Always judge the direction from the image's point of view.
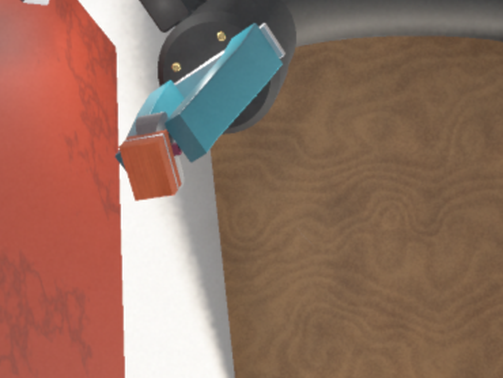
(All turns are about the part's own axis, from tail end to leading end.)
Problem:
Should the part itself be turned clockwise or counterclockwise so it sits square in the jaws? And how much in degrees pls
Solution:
22° counterclockwise
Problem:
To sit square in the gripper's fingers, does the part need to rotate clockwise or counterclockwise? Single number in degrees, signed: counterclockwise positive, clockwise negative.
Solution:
22
